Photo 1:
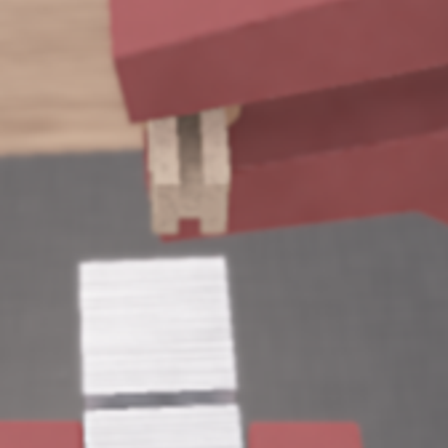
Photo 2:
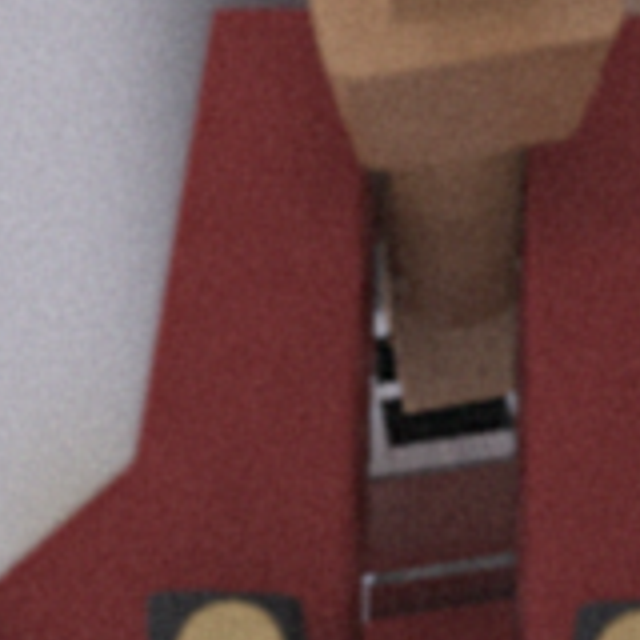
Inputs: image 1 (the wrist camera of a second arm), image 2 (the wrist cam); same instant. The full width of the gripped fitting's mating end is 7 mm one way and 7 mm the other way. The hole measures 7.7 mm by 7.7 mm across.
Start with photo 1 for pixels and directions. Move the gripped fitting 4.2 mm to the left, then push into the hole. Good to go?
Yes. It's already straight, so go ahead.
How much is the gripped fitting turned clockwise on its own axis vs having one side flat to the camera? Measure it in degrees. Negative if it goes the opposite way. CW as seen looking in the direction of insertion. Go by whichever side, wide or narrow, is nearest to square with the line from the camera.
-5
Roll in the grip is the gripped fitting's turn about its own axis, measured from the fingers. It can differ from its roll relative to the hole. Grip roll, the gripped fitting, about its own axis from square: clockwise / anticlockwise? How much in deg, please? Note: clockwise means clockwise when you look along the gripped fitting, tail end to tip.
Anticlockwise, 12 degrees
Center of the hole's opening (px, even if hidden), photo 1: (152, 304)
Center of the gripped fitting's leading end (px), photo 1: (190, 209)
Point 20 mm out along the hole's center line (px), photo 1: (142, 147)
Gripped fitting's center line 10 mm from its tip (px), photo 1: (186, 132)
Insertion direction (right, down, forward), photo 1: [0.03, 0.84, -0.53]
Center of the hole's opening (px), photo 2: (441, 383)
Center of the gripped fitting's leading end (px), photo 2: (451, 354)
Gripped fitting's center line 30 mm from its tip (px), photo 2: (446, 76)
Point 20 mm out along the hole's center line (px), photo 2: (442, 222)
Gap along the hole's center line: 11.4 mm
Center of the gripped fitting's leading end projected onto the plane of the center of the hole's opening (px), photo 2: (450, 439)
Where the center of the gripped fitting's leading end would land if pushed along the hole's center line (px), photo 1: (198, 301)
